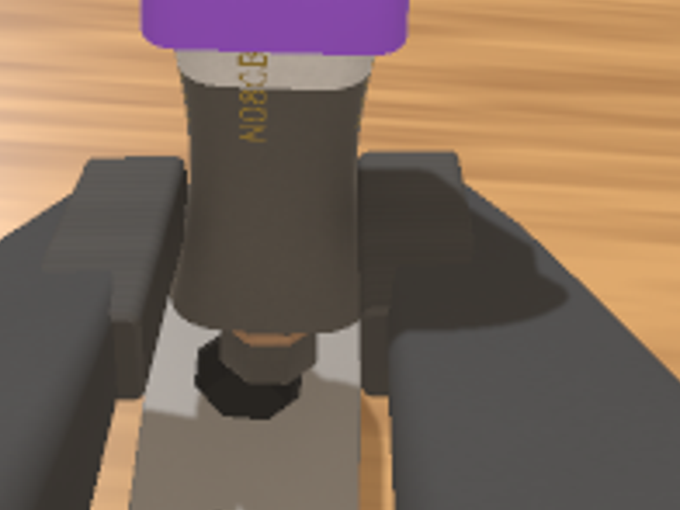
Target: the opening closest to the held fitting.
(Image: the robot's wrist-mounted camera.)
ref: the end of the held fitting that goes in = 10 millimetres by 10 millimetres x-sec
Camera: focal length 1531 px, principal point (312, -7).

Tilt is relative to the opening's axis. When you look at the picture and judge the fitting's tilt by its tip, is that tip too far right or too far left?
The tip is too far right.
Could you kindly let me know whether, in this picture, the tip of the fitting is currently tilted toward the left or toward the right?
The tip is tilted toward the right.
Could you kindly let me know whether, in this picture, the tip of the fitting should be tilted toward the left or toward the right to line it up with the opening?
The tip should be tilted toward the left.
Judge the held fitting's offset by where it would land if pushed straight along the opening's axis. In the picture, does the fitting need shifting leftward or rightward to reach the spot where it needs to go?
It needs shifting leftward.
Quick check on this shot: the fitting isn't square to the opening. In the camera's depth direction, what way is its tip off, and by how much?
Toward the camera, 10°
